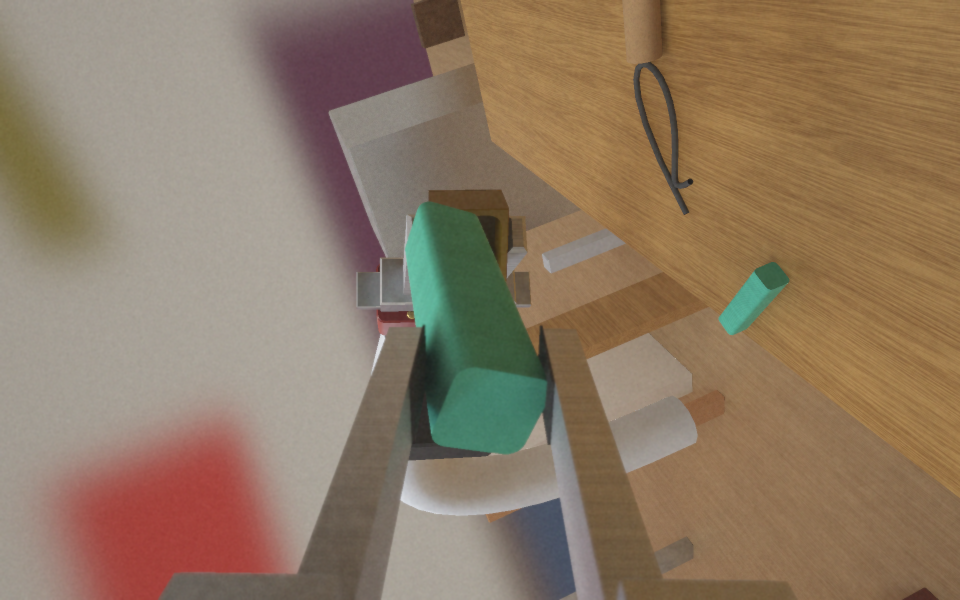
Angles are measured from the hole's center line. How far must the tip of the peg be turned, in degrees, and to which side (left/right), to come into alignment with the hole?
5 degrees, right
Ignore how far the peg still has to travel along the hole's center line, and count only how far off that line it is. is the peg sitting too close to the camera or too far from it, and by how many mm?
too close to the camera, 7.2 mm
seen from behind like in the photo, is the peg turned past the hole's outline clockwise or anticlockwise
clockwise
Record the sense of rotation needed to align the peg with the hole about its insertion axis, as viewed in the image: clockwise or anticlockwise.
anticlockwise
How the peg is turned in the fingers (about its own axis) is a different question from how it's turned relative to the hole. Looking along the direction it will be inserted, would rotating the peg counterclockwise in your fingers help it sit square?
Yes
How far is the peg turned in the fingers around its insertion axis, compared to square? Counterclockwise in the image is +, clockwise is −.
-20°
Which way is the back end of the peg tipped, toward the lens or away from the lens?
Away from the lens
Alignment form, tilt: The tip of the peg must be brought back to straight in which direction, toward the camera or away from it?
The tip must be brought back 5° away from the camera.
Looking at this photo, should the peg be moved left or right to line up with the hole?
It should be moved right.
